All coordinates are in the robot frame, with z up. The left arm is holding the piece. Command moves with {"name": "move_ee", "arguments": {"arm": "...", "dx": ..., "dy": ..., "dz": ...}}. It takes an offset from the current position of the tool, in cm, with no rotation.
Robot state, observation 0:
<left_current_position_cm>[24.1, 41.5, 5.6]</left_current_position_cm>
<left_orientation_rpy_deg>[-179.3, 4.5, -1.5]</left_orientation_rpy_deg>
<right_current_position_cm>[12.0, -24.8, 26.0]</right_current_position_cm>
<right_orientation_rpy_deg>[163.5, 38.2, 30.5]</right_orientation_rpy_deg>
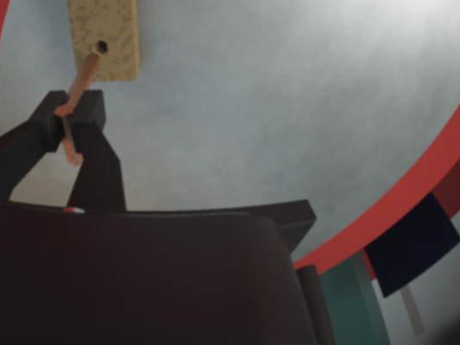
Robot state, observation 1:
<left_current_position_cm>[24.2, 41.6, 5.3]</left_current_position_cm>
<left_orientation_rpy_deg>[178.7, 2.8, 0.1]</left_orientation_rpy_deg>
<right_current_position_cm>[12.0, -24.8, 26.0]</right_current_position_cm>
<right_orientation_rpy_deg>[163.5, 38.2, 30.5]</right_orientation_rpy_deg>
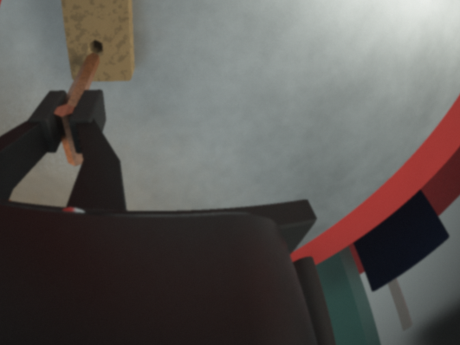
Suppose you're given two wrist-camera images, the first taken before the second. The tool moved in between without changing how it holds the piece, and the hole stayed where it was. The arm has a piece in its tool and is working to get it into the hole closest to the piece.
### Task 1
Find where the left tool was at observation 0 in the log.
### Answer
[24.1, 41.5, 5.6]
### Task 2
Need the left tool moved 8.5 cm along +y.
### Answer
{"name": "move_ee", "arguments": {"arm": "left", "dx": 0.0, "dy": 8.5, "dz": 0.0}}
